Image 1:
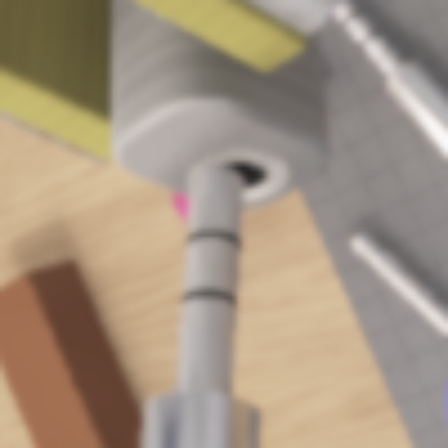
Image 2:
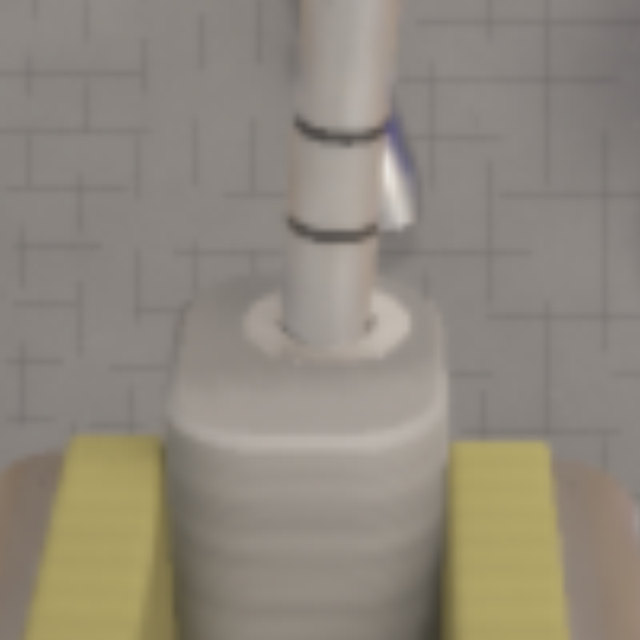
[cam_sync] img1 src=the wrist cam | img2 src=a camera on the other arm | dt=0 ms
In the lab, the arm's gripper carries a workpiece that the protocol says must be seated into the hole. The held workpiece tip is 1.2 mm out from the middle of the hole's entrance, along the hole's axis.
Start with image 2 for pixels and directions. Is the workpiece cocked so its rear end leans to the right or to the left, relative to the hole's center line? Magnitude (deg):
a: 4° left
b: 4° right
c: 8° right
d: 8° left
b
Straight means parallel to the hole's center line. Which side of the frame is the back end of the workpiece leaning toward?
Right
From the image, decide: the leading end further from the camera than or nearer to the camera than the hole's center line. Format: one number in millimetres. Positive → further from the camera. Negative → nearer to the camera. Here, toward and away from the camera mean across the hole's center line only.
-4
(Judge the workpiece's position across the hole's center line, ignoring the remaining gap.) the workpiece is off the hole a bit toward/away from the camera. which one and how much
toward, 4 mm
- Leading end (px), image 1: (218, 175)
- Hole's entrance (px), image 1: (239, 176)
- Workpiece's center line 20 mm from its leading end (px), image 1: (208, 329)
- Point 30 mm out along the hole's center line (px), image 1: (251, 407)
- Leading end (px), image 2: (323, 331)
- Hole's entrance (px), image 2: (327, 322)
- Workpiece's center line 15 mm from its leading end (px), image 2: (338, 143)
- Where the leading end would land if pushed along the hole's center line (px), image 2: (323, 346)
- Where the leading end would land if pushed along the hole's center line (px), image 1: (218, 166)
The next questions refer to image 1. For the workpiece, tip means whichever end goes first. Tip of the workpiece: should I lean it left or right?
Left.
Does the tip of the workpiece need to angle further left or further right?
Further left
